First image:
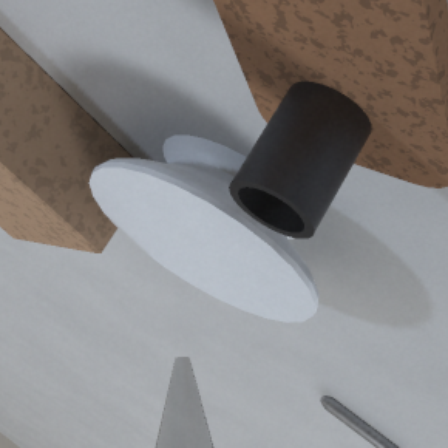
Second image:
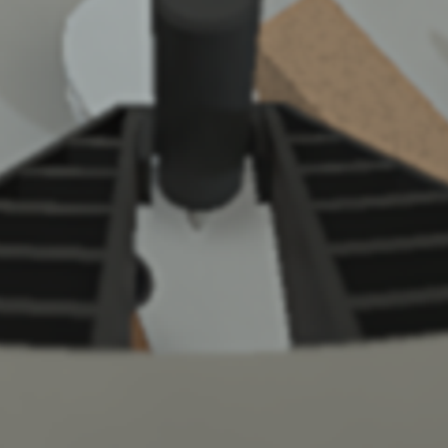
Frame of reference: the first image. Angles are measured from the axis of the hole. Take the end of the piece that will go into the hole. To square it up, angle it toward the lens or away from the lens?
Toward the lens
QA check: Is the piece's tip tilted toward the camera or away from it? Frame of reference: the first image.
The tip is tilted 7° away from the camera.
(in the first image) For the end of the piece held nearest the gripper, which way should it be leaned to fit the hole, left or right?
left
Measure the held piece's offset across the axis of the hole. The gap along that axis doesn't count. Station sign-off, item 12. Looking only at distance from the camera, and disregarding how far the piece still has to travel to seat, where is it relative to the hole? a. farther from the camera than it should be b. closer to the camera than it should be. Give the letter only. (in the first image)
b
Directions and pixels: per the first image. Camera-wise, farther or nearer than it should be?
Nearer
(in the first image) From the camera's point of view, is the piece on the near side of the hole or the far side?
The near side.
